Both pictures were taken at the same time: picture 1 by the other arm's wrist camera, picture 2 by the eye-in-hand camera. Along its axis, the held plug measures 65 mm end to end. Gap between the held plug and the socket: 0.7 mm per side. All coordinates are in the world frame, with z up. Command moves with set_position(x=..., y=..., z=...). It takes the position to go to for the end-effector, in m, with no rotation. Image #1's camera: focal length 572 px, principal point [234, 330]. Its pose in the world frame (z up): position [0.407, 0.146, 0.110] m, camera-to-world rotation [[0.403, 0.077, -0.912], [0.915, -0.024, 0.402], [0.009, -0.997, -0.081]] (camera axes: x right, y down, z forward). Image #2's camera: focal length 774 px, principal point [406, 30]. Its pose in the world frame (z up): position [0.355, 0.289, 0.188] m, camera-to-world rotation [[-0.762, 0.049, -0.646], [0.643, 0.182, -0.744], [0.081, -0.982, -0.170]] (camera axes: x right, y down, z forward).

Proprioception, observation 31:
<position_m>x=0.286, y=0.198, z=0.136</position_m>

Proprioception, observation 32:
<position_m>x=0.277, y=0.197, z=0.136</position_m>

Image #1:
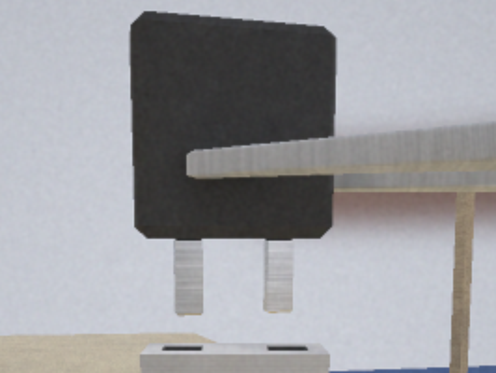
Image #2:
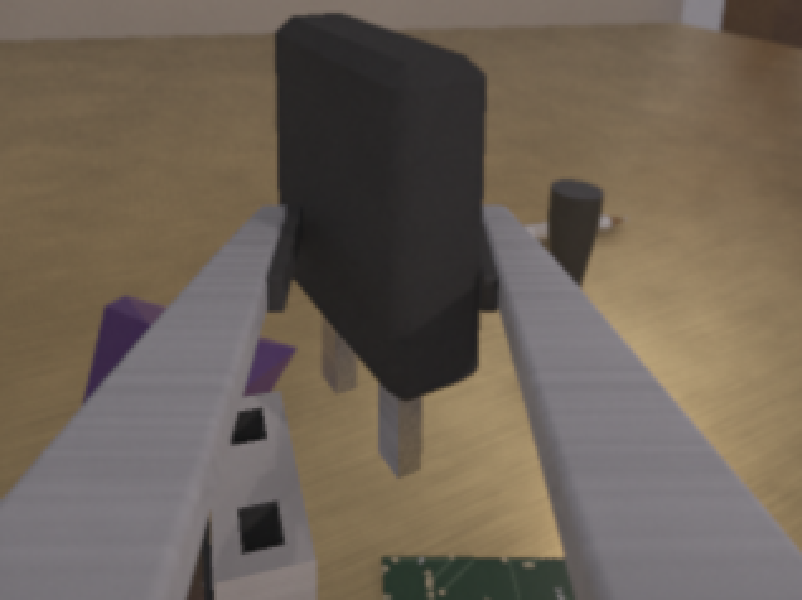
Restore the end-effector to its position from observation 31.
set_position(x=0.286, y=0.198, z=0.136)
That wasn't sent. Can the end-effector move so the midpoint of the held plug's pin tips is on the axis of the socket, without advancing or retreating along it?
set_position(x=0.294, y=0.190, z=0.135)
